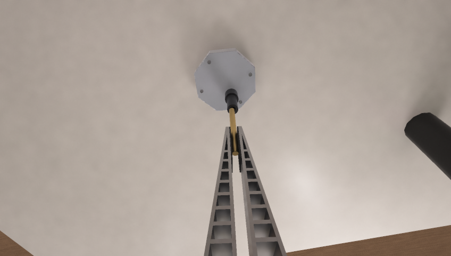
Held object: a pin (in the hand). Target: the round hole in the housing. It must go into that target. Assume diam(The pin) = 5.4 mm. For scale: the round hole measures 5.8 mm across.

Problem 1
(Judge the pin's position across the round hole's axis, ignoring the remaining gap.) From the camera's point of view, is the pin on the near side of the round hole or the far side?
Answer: The near side.
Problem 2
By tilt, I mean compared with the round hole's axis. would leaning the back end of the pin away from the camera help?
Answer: no
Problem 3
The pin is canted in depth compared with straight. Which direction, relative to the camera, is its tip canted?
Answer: Toward the camera
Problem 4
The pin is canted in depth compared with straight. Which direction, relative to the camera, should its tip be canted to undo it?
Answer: Away from the camera
